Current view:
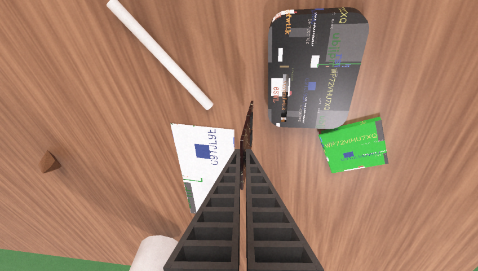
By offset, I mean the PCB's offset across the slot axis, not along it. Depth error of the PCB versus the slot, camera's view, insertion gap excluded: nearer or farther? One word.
farther

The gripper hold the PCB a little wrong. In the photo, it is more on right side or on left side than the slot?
Left side

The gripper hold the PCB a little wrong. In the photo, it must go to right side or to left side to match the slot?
Right side

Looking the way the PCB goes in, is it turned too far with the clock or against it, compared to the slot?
With it

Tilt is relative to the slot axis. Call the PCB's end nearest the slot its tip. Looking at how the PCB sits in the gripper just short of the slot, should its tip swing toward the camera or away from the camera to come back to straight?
Its tip should swing 7° toward the camera.

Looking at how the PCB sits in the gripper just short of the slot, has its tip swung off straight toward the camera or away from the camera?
Its tip has swung 7° away from the camera.

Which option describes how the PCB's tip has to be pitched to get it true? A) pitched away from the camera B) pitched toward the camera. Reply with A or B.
B
